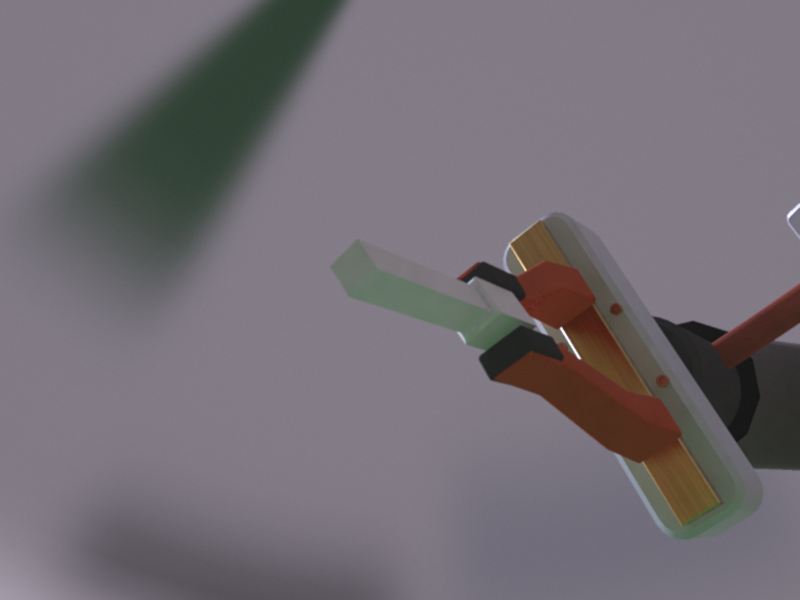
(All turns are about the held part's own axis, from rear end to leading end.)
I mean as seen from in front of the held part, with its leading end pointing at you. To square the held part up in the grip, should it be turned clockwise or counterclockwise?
clockwise
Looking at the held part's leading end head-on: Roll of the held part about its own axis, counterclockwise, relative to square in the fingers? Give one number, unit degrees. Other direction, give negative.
6
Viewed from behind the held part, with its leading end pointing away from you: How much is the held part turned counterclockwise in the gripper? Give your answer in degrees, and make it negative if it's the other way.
-6
